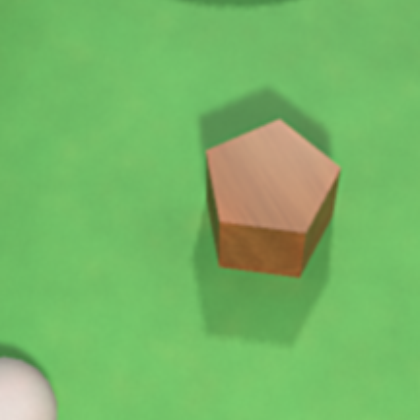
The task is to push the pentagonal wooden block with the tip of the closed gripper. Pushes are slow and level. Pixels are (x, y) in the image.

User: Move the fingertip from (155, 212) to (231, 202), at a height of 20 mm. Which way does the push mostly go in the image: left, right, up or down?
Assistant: right

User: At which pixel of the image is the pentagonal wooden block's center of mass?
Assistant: (268, 202)

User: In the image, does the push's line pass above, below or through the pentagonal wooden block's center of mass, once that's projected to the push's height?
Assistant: Through it

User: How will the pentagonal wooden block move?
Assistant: It slides along with almost no turn.
